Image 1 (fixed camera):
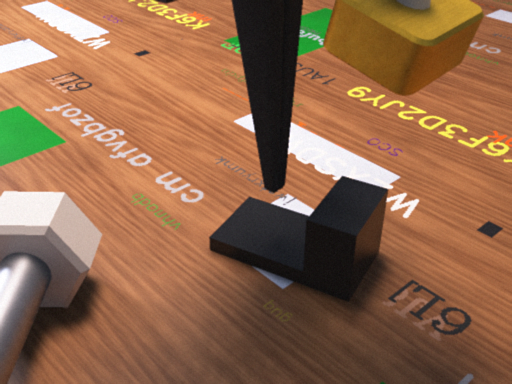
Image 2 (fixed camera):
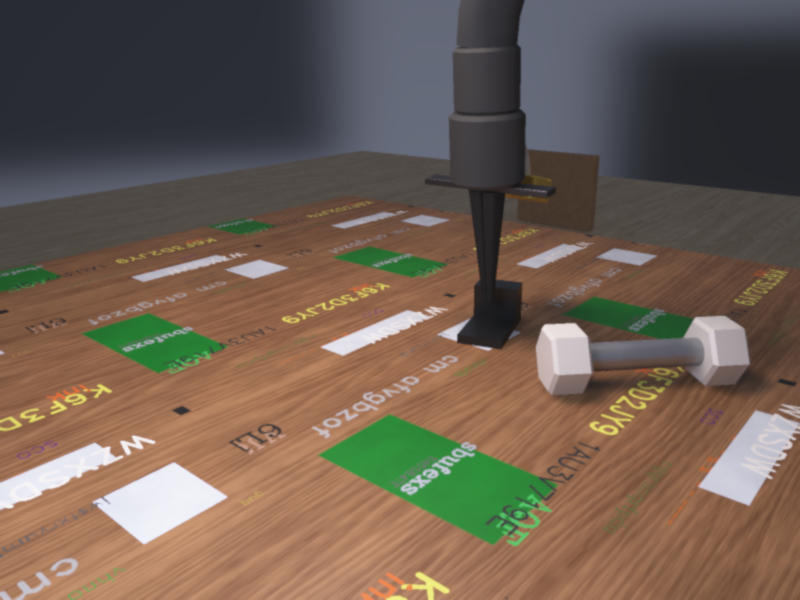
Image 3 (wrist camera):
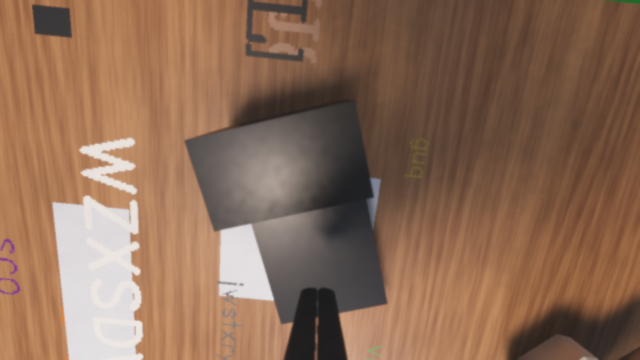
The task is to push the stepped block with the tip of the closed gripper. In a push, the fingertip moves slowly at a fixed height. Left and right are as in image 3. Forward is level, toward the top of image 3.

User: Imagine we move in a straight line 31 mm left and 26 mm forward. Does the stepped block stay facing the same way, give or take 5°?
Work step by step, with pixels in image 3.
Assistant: The push goes from (317, 295) to (208, 212).
In image 3, it goes mostly left.
The center of mass is at (300, 189). Projected to the push's height, it's at (294, 211).
The push's line passes below the center of mass.
Pushing left, below the center of mass, turns it clockwise.
Answer: No

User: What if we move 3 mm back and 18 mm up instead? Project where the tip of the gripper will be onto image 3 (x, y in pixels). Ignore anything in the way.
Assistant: (316, 346)

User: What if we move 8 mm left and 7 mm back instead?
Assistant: (292, 316)

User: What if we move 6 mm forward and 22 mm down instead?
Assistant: (318, 246)

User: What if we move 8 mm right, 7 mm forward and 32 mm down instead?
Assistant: (339, 230)

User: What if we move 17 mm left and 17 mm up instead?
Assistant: (247, 335)
